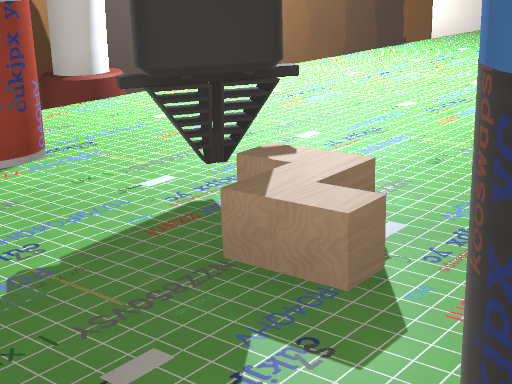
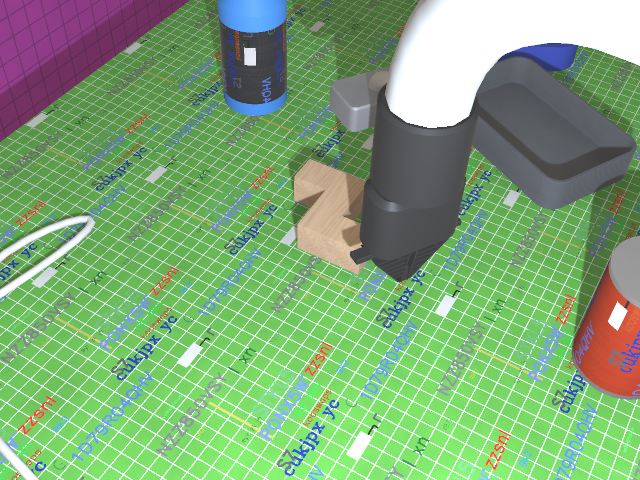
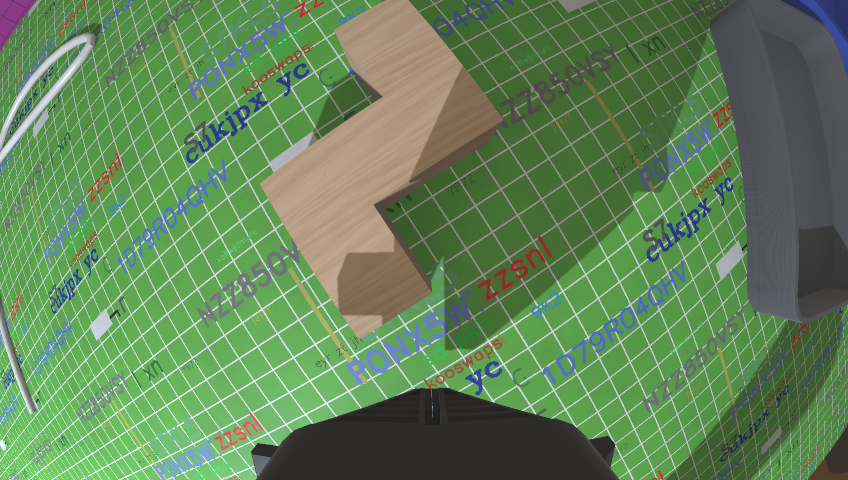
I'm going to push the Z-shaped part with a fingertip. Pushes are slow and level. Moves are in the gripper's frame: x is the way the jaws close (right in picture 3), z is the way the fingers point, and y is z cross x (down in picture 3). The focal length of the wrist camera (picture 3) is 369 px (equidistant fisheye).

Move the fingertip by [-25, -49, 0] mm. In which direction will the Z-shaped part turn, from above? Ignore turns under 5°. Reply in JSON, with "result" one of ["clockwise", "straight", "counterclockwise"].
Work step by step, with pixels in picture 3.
The push goes from [431, 401] to [359, 275].
In picture 3, it goes mostly up.
The center of mass is at [383, 158].
The push's line passes left of the center of mass.
Pushing up, left of the center of mass, turns it clockwise.
Answer: {"result": "clockwise"}
